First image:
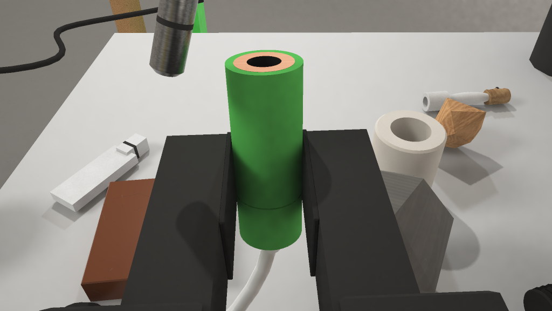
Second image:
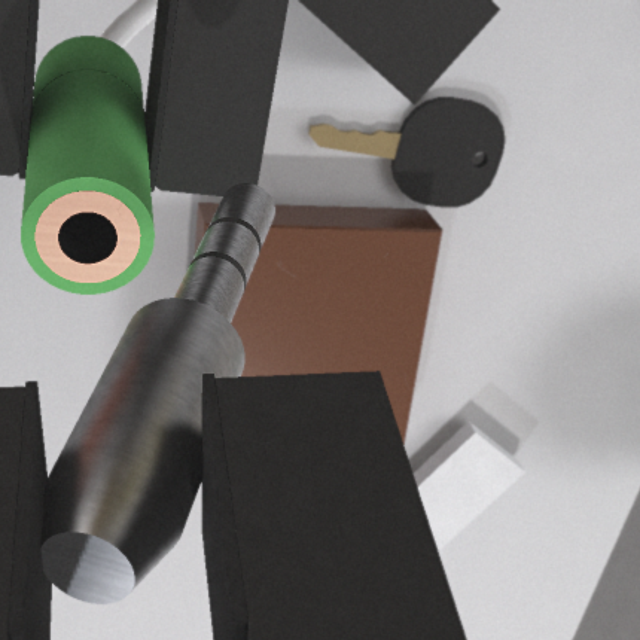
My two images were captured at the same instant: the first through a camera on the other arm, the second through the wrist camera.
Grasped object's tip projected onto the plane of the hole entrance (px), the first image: (166, 76)
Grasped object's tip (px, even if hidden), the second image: (249, 204)
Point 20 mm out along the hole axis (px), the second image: (87, 334)
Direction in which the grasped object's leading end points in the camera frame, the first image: [-0.28, 0.85, 0.44]
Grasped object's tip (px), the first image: (166, 72)
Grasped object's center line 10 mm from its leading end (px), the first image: (175, 18)

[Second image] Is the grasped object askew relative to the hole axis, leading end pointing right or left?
Right

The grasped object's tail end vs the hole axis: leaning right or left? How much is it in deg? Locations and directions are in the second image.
18 degrees left
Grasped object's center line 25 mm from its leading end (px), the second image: (196, 322)
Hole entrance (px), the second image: (87, 238)
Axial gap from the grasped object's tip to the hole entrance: 0.8 mm
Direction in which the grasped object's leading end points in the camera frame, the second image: [0.27, -0.61, 0.74]
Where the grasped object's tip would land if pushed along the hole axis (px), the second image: (249, 200)

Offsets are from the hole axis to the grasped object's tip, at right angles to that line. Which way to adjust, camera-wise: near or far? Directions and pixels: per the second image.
Far.

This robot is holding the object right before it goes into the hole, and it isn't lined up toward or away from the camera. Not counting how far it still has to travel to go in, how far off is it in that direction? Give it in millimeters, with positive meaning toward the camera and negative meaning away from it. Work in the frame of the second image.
+2.6 mm
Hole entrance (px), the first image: (264, 61)
